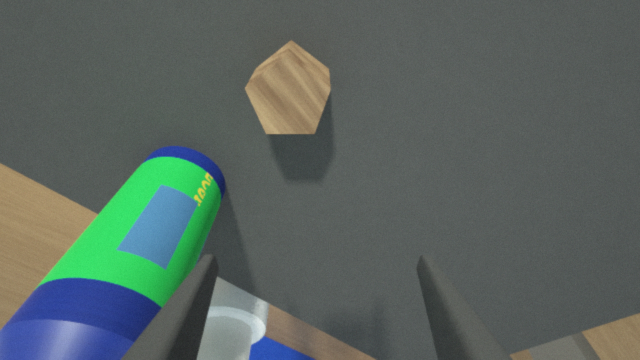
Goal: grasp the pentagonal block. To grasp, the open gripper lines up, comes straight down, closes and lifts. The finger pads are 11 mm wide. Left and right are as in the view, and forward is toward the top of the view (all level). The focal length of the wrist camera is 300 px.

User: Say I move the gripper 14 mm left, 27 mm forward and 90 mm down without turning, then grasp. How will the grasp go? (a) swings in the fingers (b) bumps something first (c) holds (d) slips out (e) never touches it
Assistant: c

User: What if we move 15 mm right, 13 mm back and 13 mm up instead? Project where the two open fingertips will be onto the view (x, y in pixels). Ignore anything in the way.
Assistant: [251, 307] and [456, 307]

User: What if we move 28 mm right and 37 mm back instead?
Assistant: [288, 309] and [459, 309]
